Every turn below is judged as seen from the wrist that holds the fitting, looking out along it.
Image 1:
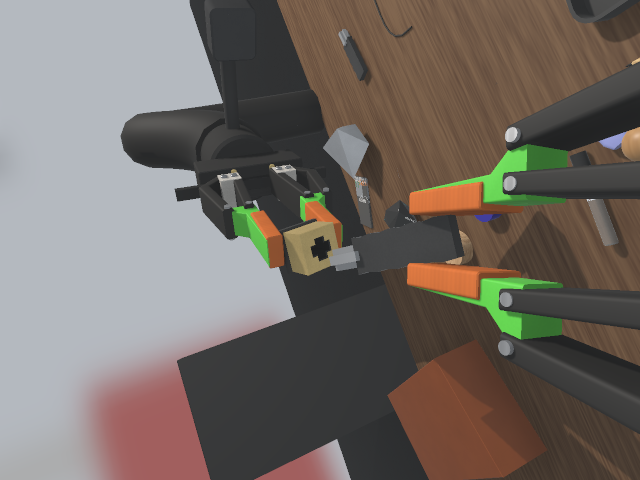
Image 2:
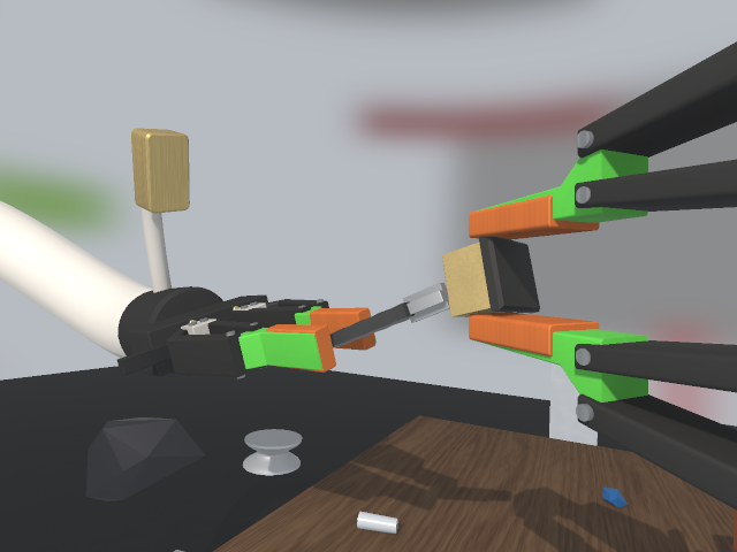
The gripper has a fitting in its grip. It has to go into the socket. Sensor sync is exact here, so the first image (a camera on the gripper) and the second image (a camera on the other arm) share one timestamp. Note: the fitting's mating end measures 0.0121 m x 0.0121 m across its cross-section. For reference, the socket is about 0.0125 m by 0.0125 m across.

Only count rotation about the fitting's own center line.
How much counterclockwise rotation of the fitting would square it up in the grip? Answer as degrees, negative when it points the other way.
-7
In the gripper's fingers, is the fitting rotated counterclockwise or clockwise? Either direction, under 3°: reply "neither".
counterclockwise
